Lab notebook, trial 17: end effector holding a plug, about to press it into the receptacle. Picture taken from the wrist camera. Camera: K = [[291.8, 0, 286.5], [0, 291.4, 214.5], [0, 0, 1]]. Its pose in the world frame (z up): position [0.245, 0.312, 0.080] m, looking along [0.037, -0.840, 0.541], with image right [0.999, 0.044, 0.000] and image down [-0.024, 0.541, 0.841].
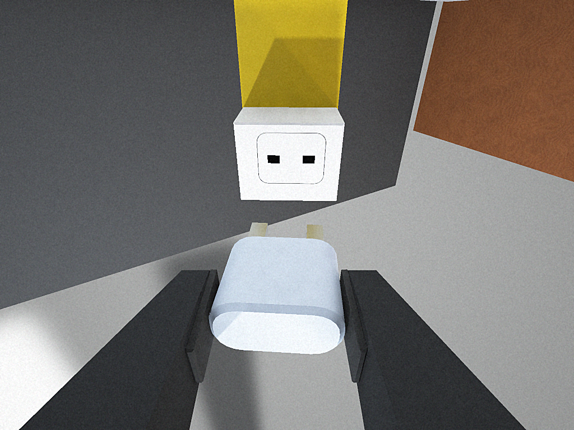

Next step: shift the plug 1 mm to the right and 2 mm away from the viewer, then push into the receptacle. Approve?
Not yet. Swing the plug's tail end 2° to the right, pivoting on its tip. Then make that move, and guide it straight in.
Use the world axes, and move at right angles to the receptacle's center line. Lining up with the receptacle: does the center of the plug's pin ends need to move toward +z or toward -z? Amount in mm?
2 mm +z
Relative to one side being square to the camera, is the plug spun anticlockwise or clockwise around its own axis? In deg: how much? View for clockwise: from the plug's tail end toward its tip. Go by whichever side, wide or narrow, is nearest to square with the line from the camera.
5° anticlockwise
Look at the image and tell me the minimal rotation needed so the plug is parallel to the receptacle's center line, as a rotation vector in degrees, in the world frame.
[0, 0, -2]
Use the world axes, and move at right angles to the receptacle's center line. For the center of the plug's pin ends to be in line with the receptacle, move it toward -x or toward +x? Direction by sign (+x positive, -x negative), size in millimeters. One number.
1
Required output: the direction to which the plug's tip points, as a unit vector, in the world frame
[0.11, -0.99, 0.00]
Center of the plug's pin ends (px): (287, 227)
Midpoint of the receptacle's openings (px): (291, 159)
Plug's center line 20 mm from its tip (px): (283, 260)
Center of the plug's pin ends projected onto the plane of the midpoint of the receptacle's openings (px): (290, 157)
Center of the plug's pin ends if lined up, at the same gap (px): (288, 230)
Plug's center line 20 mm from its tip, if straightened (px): (285, 260)
